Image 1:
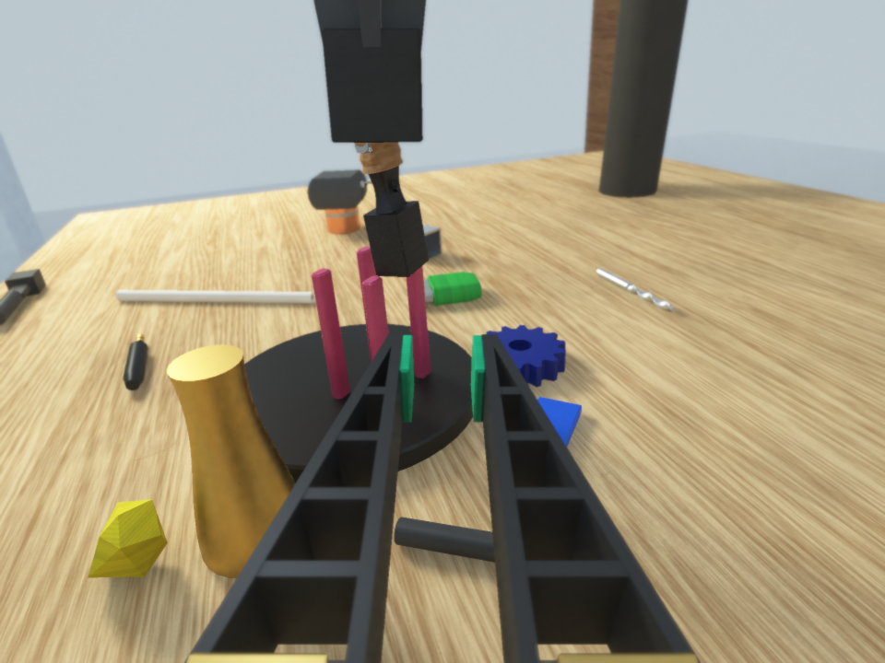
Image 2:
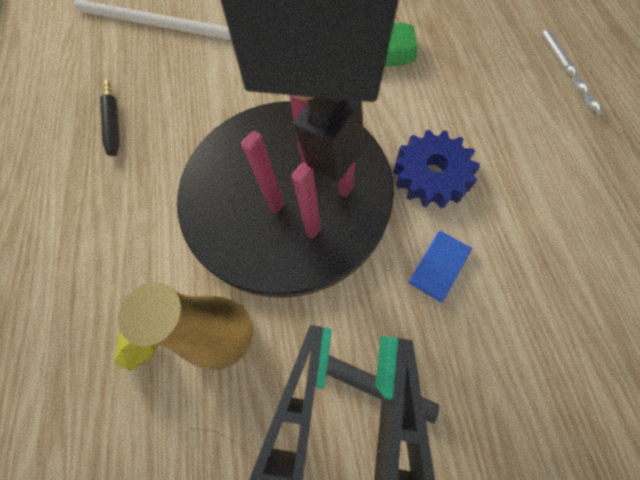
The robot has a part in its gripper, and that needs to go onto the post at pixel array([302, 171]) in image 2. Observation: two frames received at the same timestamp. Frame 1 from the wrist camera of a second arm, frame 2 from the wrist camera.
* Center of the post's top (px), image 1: (372, 279)
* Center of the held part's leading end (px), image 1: (403, 268)
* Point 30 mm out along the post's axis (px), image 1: (360, 186)
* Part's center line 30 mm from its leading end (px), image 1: (385, 178)
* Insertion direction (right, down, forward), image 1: [0.06, 0.89, 0.45]
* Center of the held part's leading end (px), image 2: (335, 156)
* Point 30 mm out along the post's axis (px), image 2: (289, 103)
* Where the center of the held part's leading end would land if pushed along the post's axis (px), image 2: (335, 157)
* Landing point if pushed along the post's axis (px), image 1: (403, 270)
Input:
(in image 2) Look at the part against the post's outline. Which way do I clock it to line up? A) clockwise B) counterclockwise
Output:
A
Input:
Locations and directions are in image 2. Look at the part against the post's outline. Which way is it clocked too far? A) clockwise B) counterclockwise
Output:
B
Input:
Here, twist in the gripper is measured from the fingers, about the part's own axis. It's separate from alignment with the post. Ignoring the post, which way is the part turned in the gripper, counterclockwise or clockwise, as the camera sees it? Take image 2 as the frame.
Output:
It's turned clockwise in the gripper.
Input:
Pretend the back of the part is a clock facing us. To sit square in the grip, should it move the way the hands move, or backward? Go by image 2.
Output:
It should move backward, 27°.
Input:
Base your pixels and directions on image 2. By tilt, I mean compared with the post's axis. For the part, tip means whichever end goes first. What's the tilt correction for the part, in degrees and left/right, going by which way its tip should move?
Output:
5° left
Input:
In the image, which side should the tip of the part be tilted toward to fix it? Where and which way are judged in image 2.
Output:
Left
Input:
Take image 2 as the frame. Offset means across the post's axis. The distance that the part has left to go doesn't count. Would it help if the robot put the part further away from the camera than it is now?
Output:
No
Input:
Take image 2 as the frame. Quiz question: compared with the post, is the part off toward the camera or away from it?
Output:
Away from it
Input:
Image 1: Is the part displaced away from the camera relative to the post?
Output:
Yes
